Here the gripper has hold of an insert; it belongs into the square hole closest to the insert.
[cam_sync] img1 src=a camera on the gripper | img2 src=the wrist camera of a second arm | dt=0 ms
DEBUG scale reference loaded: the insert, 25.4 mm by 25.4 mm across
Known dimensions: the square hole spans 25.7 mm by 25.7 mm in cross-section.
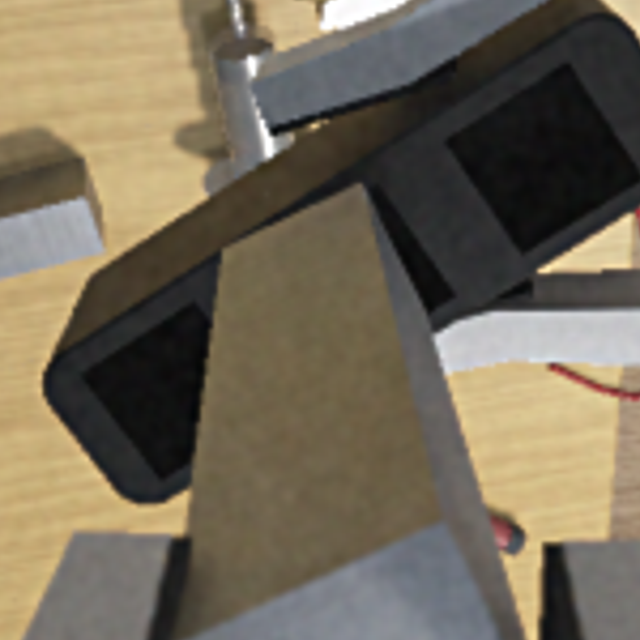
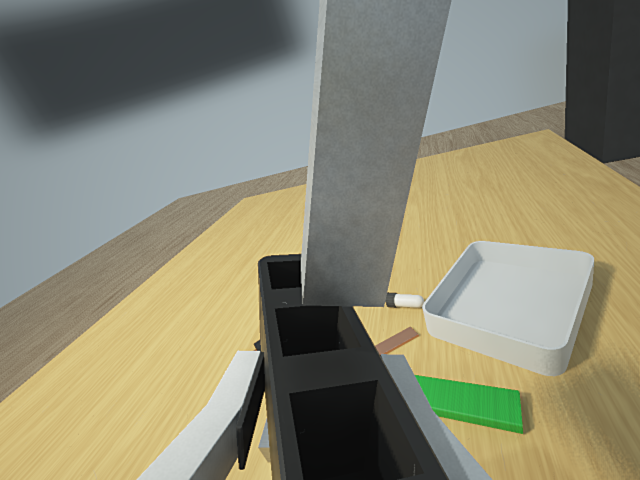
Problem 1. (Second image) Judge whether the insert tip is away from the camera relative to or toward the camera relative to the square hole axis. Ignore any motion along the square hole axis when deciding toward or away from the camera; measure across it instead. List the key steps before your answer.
The second image: tip at (338, 282), square hole at (314, 326)
The first image: tip at (325, 281), square hole at (357, 278)
Let g be the gap along the axis, d the offset away from the second image's camera, and s the offset to the right in the second image
s ≈ 7.2 mm
In the second image it looks 14.8 mm out along the axis: 0.79 g + 0.61 d - 0.02 s = 14.8
In the first image it looks -5.4 mm across the axis (right is positive): -0.97 d - 0.26 s = -5.4
Solving: g = 16.1 mm, d = 3.6 mm
Answer: away

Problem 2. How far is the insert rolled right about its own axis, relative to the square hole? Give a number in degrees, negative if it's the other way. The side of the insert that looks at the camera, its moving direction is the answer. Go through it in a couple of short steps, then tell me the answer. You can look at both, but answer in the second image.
Across its tip, its midline runs from (301, 281) to (374, 284)
Matched to the square hole, that would run from (302, 284) to (373, 281)
So it's rolled about 8° left
Answer: -8

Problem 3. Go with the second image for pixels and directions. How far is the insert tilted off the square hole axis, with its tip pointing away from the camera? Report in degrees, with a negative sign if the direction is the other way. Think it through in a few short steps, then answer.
If it were straight, the insert would be seen about 60° from end-on
It's seen about 57° from end-on
Its rear end leans 60 - 57 = 3° toward the camera, so its tip points away from the camera
Answer: 3

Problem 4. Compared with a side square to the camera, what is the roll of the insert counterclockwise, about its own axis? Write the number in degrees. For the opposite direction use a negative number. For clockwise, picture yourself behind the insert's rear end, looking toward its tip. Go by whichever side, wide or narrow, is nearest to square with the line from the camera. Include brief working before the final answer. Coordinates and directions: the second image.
Across its tip, its midline runs from (301, 281) to (374, 284)
Square to the camera, that would run from (302, 277) to (375, 288)
So it's rolled about 12° counterclockwise
Answer: 12

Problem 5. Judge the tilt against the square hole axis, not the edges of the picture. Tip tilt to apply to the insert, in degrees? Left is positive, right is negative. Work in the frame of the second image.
-2°
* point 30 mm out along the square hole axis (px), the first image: (360, 350)
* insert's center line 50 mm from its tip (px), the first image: (338, 407)
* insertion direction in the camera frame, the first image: [0.00, -0.21, 0.98]
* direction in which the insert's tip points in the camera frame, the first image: [-0.05, -0.15, 0.99]
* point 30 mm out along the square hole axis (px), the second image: (318, 248)
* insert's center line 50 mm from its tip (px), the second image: (359, 130)
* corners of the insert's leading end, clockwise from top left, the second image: (300, 262), (367, 265), (384, 307), (302, 305)
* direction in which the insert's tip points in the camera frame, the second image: [-0.09, 0.90, 0.44]
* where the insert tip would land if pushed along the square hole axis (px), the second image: (335, 321)
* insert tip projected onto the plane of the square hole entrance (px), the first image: (326, 247)

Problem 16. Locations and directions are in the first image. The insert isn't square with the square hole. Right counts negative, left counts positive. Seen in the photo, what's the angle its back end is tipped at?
-2°

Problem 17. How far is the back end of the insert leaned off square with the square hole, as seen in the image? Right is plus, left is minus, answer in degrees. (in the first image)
2°
